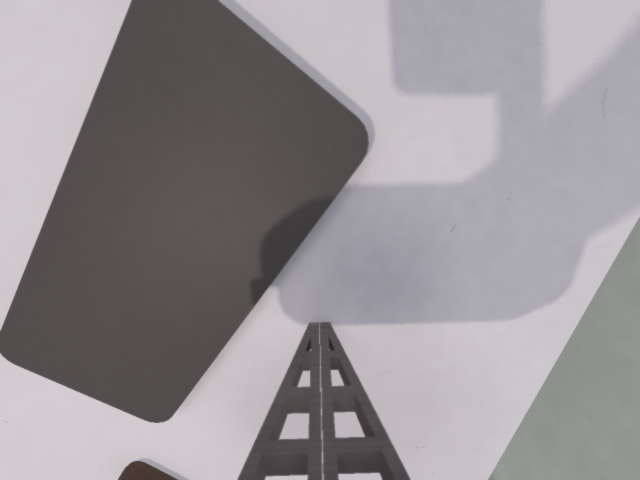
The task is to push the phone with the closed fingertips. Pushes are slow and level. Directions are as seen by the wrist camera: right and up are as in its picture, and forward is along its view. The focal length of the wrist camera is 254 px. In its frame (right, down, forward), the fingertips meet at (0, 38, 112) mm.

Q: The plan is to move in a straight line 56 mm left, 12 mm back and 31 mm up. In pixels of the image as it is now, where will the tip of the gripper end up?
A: (176, 259)

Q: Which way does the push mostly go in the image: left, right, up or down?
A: left

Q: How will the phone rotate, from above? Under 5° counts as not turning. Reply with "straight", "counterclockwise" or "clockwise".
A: straight

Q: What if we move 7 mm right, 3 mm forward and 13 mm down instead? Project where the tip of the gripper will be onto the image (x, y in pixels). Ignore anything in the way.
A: (335, 352)

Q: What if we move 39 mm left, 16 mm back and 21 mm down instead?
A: (214, 397)
